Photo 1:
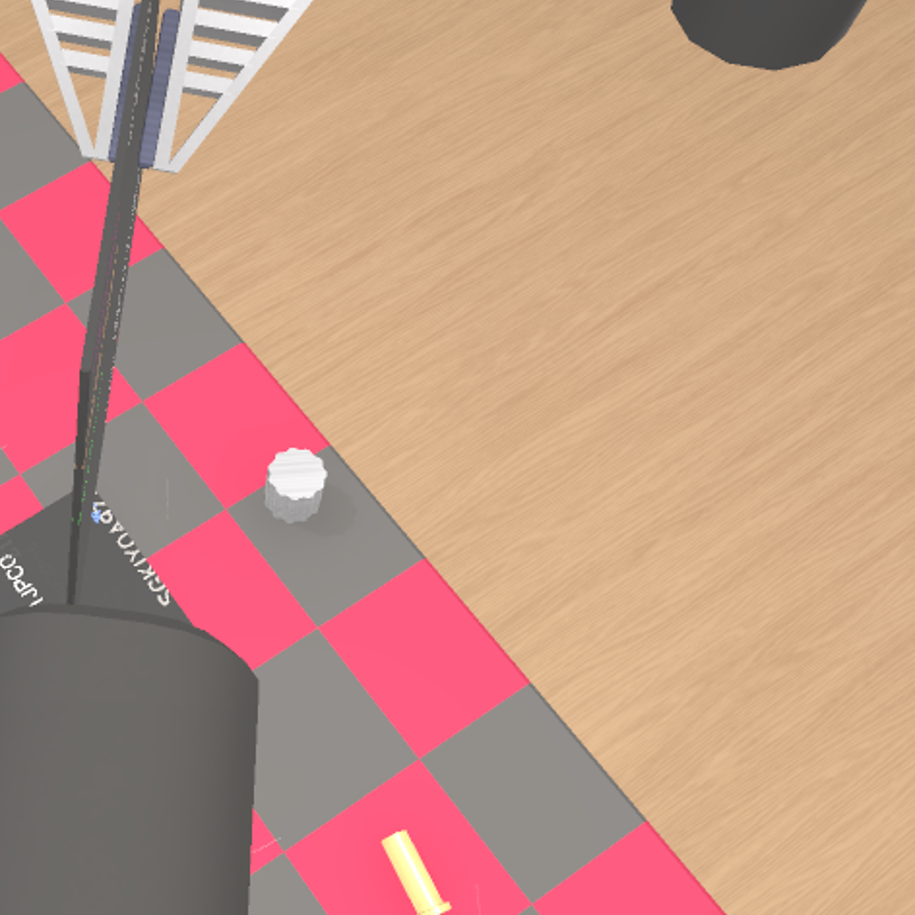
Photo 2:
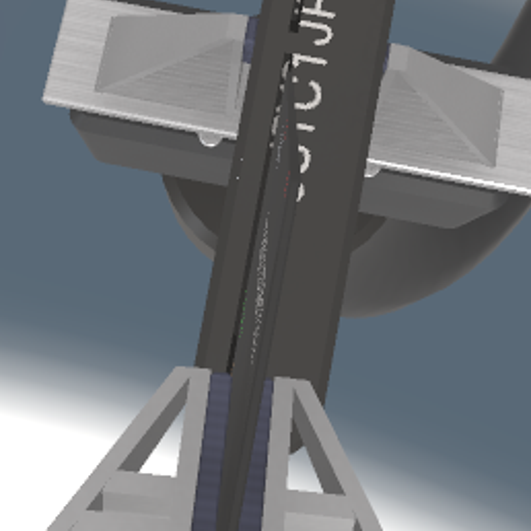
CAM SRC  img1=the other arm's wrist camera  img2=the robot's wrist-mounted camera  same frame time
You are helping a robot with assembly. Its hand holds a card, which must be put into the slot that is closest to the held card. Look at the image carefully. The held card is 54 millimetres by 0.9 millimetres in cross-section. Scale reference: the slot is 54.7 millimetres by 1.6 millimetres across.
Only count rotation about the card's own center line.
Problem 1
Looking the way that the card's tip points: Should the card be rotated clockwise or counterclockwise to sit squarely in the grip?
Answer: counterclockwise
